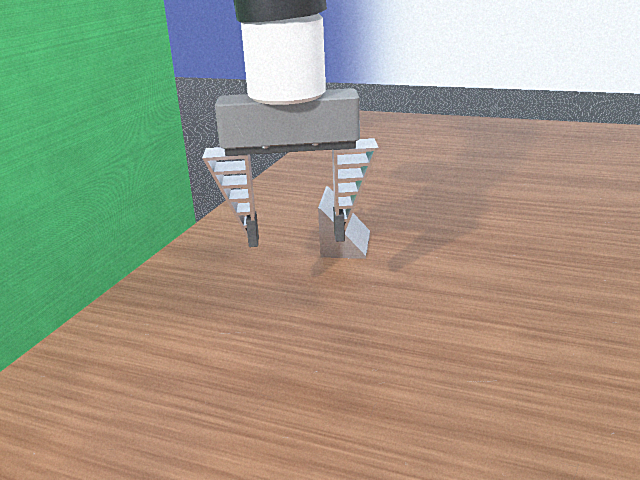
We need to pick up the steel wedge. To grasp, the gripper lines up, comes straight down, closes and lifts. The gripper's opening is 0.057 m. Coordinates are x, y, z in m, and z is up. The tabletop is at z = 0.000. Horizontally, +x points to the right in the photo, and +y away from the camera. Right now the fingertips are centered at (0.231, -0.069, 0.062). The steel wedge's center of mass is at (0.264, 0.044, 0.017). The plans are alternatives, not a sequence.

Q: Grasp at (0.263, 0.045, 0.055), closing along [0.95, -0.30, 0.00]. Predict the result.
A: The fingers miss it, and close on air.

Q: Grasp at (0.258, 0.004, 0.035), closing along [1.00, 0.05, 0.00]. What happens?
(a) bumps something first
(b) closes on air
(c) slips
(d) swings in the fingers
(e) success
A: b
